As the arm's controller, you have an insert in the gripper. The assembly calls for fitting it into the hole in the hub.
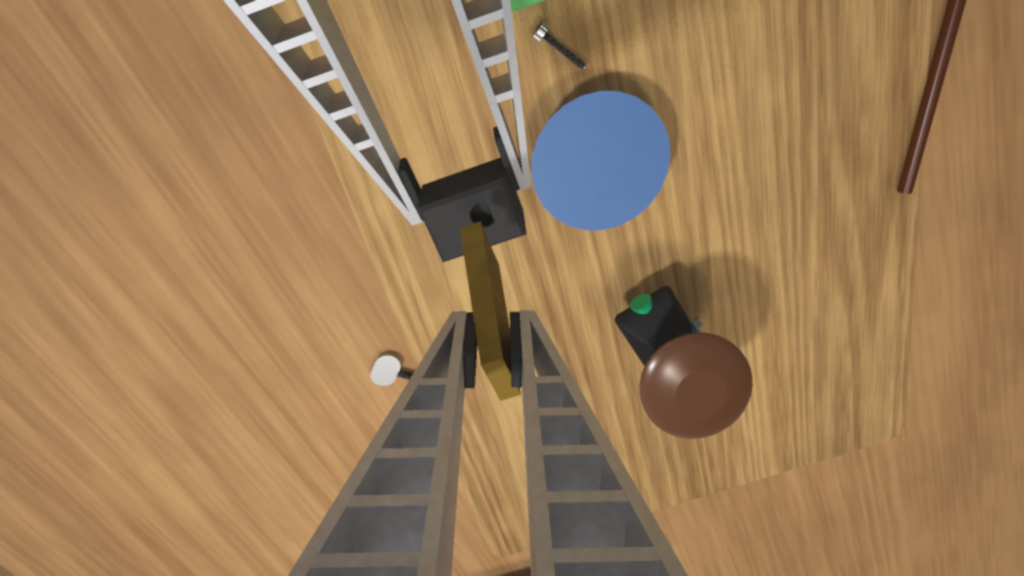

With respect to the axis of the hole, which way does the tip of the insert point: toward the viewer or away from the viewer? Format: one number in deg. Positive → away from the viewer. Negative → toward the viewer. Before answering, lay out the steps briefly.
Tip at [477, 231]
30 mm back along its center line: [493, 329]
If it were straight, that would be at [476, 302]
The difference has a component of 30.0 px away from the viewer
At about 4.49 px/mm, that's 30.0 / 4.49 = 6.7 mm
Its back end leans asin(6.7 / 30) = 13° that way, so its tip points toward the viewer
=> -13
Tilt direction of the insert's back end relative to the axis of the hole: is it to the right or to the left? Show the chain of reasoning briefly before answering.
Tip at [477, 231]
30 mm back along its center line: [493, 329]
If it were straight, that would be at [476, 302]
The difference has a component of 16.9 px to the right
At about 5.35 px/mm, that's 16.9 / 5.35 = 3.2 mm
Its back end leans asin(3.2 / 30) = 6° that way, so its tip points to the left
=> Right
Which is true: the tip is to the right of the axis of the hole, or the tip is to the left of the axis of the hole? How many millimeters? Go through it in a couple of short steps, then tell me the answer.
Tip at [477, 231], hole at [483, 215]
Gap along the axis ≈ 13.2 mm
Pushed straight in, it lands at [477, 208]
Its miss has a component of 5.6 px to the left
Scale that way ≈ 4.13 px/mm
Offset = 5.6 / 4.13 = 1.4 mm
=> Left, 1.4 mm
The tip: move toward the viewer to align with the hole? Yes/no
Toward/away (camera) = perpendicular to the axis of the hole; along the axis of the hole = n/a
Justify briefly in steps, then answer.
Tip at [477, 231], hole at [483, 215]
Gap along the axis ≈ 13.2 mm
Pushed straight in, it lands at [477, 208]
Its miss has a component of 7.2 px toward the viewer
Scale that way ≈ 3.8 px/mm
Offset = 7.2 / 3.8 = 1.9 mm
=> No
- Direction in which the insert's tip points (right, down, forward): [-0.14, -0.68, 0.72]
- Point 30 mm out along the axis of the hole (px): [483, 276]
